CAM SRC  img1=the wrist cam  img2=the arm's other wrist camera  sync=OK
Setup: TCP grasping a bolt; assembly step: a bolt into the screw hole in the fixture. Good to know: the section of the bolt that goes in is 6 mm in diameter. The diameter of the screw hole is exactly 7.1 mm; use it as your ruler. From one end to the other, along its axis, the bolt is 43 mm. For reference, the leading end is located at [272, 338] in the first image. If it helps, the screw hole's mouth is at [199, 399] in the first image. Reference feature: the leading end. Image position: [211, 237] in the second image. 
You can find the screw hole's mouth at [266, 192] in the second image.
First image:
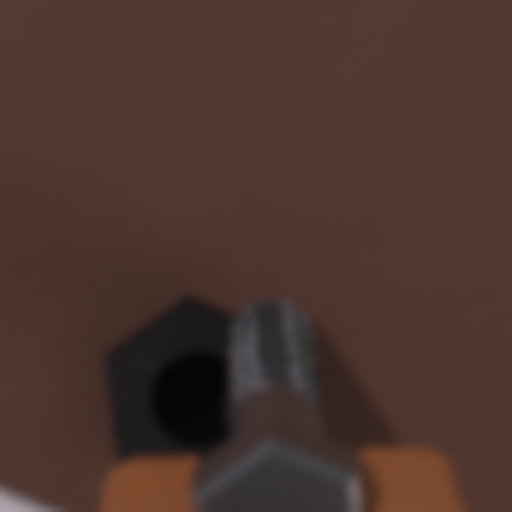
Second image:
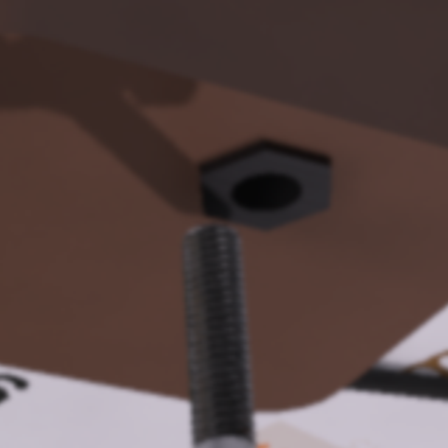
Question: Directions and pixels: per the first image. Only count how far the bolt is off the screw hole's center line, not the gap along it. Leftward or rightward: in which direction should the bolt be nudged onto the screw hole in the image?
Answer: Leftward
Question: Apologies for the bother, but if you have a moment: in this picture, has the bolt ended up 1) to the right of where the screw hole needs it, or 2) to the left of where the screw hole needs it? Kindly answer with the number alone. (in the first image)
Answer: 1
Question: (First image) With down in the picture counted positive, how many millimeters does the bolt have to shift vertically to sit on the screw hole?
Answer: 5 mm
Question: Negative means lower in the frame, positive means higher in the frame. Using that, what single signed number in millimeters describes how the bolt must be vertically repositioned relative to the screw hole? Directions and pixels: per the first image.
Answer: -5 mm
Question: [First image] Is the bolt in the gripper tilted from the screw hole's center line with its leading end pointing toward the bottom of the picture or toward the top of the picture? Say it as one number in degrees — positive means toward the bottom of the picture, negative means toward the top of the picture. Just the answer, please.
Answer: -0.8
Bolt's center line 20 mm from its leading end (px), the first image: [275, 418]
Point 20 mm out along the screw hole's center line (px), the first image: [194, 480]
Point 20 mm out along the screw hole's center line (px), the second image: [284, 383]
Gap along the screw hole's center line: 2 mm
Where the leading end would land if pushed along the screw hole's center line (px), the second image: [209, 220]
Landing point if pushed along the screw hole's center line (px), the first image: [272, 331]
